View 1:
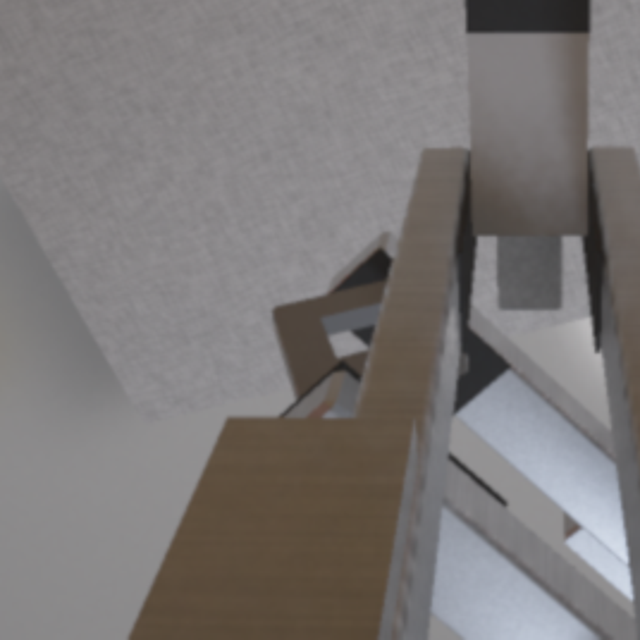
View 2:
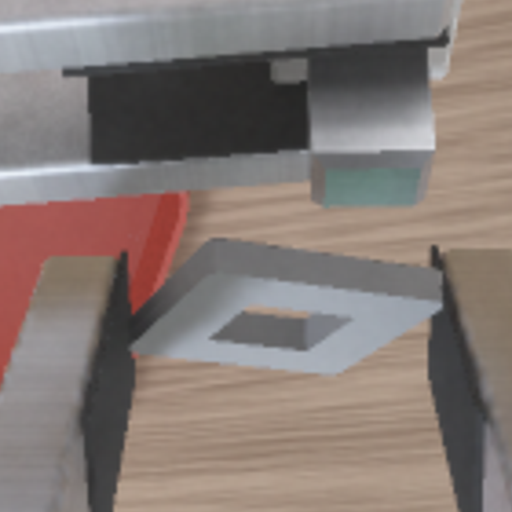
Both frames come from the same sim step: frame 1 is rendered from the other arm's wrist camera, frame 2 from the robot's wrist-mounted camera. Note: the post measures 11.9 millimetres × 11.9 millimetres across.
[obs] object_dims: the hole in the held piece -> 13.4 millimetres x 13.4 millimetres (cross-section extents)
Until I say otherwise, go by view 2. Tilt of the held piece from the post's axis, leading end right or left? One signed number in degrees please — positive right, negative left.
-1

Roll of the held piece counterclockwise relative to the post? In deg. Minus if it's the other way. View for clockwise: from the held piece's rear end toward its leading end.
-25

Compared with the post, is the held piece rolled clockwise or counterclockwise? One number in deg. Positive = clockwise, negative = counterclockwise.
+25

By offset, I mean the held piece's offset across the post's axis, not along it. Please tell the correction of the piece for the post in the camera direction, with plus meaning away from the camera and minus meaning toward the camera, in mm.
-30 mm

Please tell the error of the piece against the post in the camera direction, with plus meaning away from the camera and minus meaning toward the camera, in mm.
+30 mm

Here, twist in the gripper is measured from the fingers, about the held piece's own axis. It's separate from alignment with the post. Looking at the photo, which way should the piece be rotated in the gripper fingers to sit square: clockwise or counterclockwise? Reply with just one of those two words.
counterclockwise

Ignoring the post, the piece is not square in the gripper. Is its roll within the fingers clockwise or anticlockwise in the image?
Clockwise
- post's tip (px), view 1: [530, 297]
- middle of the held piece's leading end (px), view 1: [365, 327]
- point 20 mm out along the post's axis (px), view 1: [530, 387]
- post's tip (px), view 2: [371, 188]
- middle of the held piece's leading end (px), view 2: [278, 295]
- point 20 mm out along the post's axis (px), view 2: [382, 382]
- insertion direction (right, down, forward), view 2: [0.01, -0.89, 0.46]
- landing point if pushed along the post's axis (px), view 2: [278, 291]
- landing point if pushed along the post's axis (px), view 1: [364, 325]

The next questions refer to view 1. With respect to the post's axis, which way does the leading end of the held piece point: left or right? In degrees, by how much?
left, 1 degree

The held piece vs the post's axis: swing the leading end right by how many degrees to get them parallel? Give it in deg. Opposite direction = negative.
+1
